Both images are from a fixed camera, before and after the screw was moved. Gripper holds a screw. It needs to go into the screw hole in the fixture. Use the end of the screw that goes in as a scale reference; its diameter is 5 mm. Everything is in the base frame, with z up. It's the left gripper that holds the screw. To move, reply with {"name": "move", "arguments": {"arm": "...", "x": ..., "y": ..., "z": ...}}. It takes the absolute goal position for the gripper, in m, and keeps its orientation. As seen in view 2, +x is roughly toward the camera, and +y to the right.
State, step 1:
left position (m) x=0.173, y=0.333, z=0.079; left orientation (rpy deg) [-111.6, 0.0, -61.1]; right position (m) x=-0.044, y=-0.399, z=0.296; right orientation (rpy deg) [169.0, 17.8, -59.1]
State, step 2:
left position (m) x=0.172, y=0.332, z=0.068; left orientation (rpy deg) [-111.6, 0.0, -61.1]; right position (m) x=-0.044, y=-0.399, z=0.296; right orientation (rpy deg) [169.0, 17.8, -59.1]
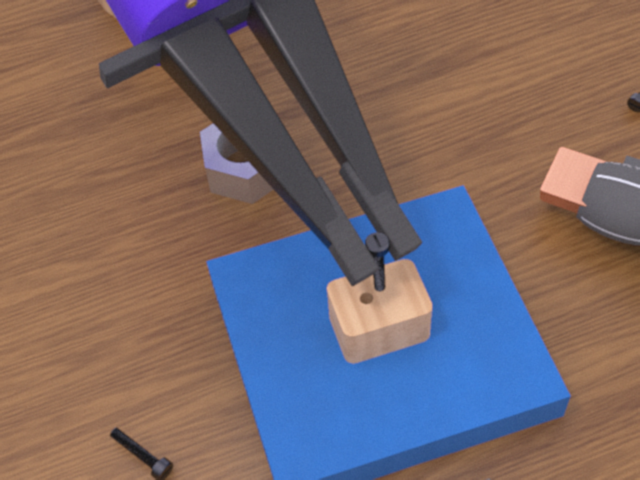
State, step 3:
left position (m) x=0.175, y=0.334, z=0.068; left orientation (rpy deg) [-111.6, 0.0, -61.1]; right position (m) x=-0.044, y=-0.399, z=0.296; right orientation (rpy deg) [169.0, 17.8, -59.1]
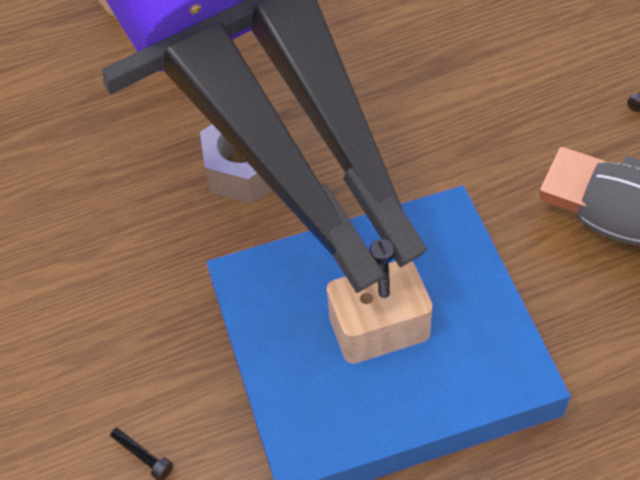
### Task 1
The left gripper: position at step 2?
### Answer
x=0.172, y=0.332, z=0.068

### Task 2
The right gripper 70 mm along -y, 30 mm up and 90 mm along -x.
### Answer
{"name": "move", "arguments": {"arm": "right", "x": -0.134, "y": -0.469, "z": 0.326}}

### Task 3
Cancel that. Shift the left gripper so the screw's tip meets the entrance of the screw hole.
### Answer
{"name": "move", "arguments": {"arm": "left", "x": 0.175, "y": 0.327, "z": 0.065}}
